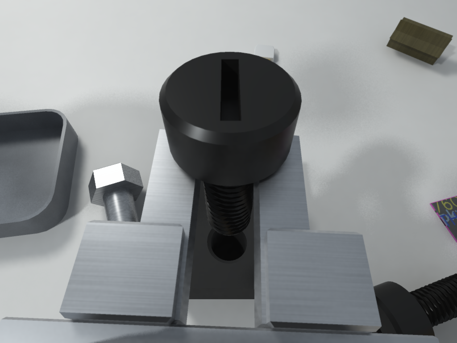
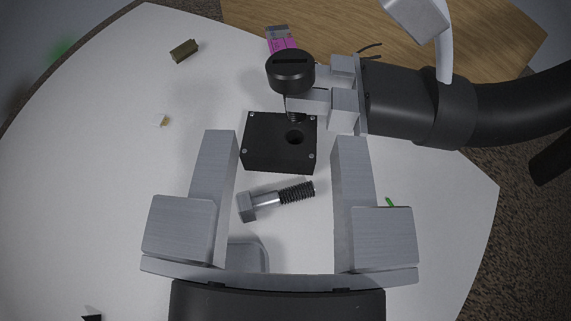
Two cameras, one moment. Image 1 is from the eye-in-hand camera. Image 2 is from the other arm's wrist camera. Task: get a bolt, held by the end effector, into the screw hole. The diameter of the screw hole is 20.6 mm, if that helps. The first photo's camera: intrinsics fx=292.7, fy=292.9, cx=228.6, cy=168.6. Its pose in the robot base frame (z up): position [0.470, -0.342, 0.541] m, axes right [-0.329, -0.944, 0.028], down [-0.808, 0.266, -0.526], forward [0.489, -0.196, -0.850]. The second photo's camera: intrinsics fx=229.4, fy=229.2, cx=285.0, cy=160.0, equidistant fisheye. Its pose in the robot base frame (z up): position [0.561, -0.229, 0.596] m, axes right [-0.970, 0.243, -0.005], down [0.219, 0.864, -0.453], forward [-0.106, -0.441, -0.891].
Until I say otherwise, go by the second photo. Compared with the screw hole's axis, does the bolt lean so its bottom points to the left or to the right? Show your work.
Bottom at [296, 116]
50 mm back along its center line: [292, 79]
If it were straight, that would be at [298, 79]
The difference has a component of 6.5 px to the left
At about 1.23 px/mm, that's 6.5 / 1.23 = 5.3 mm
Its upper end leans asin(5.3 / 50) = 6° that way, so its bottom points to the right
So: Right
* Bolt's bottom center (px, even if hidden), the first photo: [229, 216]
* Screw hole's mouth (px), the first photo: [229, 241]
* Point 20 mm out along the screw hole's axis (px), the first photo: [230, 228]
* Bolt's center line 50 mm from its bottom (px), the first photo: [229, 139]
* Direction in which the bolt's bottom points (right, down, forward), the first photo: [-0.01, 0.61, 0.79]
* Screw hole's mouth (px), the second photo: [295, 136]
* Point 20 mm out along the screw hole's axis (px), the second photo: [295, 125]
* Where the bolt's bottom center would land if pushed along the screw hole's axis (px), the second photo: [295, 136]
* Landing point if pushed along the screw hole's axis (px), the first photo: [227, 242]
